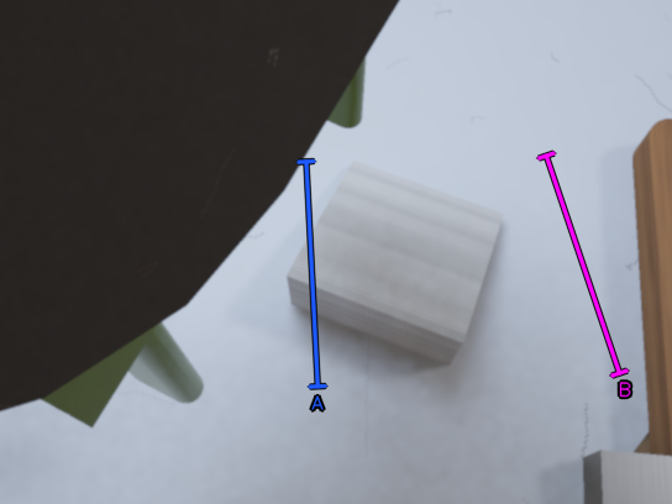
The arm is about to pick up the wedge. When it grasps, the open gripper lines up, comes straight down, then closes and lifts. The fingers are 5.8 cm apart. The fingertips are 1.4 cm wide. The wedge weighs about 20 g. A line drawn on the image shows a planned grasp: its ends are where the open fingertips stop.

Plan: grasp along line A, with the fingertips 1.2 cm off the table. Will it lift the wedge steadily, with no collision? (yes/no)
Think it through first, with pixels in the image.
Open fingertips: [306, 161] and [317, 386]
Way in: clear.
The fingers overlap it by 0.9 cm from their tips.
They meet a corner or a slope.
That's too steep for friction to hold.
Answer: no
